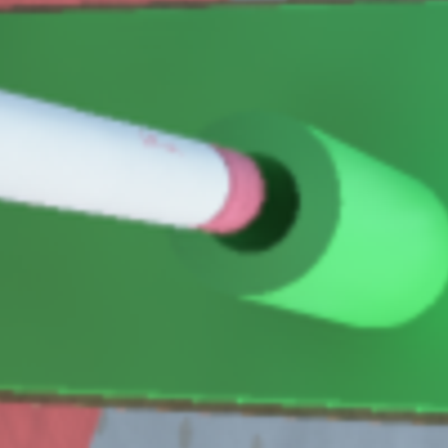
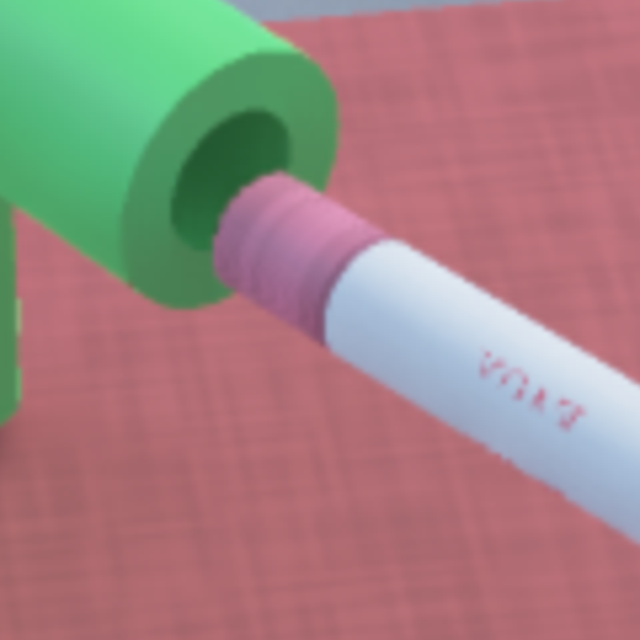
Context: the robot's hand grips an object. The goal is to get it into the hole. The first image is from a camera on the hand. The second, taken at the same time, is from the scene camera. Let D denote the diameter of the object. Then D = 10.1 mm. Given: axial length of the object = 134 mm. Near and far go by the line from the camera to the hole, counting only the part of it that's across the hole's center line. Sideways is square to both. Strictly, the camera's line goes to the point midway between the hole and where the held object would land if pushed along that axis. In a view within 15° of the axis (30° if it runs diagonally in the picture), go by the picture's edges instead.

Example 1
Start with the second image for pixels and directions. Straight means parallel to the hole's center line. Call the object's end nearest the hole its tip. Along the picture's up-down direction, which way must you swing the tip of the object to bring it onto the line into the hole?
Upward

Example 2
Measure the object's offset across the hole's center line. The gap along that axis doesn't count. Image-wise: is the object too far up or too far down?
Too far down
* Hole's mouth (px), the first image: (250, 203)
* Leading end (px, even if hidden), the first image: (225, 191)
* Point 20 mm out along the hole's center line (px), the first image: (195, 182)
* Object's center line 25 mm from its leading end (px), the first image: (152, 176)
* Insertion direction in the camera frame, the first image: [0.44, 0.06, 0.90]
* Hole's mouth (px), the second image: (231, 180)
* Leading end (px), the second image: (250, 226)
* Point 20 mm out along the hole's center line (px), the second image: (400, 295)
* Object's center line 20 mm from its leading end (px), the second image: (430, 336)
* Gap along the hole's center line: 3 mm
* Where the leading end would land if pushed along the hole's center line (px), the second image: (221, 206)
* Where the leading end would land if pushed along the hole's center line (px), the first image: (234, 194)
